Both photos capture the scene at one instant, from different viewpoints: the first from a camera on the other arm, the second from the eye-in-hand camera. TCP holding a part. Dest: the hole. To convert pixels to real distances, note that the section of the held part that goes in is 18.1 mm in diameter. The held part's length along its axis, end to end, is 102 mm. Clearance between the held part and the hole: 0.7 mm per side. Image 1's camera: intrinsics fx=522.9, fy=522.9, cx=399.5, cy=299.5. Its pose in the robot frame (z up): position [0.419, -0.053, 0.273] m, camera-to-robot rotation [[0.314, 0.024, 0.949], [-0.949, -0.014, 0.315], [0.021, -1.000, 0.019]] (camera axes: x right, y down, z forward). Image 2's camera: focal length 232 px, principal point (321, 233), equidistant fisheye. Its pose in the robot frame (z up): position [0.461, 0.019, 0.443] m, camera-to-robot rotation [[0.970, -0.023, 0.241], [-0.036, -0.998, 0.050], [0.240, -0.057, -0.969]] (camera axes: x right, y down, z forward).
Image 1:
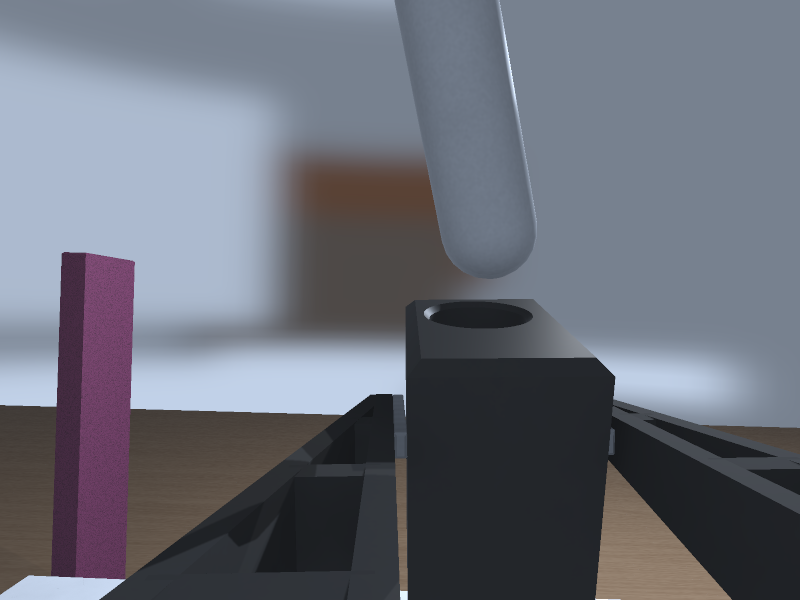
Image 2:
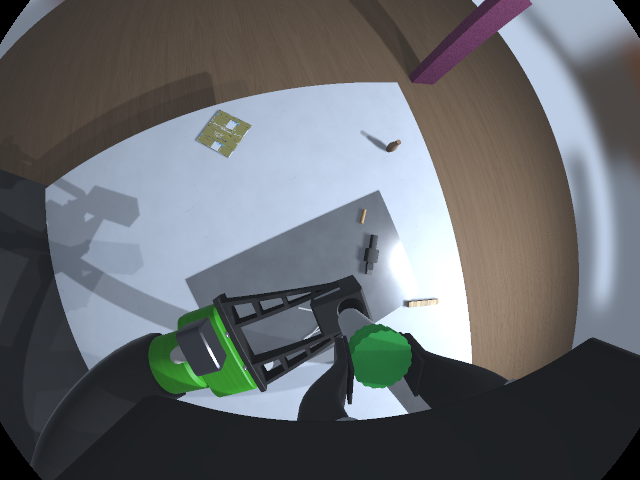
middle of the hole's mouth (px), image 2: (350, 310)
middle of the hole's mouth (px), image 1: (477, 313)
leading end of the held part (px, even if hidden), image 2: (348, 318)
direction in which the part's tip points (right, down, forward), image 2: [0.00, 0.21, 0.98]

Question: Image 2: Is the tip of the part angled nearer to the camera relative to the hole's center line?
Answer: no

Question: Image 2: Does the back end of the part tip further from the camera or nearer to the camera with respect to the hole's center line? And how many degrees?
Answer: nearer, 11.5°
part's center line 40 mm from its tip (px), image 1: (457, 62)
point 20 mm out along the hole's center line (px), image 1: (480, 213)
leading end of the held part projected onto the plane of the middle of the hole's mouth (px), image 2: (347, 314)
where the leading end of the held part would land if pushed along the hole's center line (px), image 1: (495, 317)
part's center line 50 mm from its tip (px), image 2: (359, 331)

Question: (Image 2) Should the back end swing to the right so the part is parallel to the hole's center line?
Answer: no

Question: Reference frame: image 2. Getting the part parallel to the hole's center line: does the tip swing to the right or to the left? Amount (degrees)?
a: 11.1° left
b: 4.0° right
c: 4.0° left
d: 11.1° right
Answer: b

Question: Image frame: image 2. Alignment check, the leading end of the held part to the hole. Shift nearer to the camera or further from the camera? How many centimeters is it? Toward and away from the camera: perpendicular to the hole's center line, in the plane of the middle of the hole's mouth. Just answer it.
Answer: nearer, 0.31 cm

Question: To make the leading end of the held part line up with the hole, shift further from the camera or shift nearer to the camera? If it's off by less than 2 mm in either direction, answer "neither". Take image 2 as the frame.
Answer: nearer
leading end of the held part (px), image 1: (496, 276)
